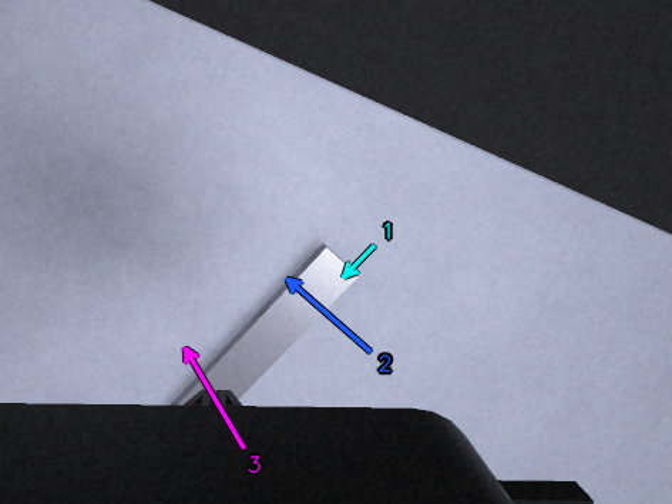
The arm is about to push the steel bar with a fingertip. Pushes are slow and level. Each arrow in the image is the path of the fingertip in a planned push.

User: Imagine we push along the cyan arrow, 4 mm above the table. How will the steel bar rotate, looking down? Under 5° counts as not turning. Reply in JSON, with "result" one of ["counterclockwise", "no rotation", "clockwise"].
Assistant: {"result": "no rotation"}
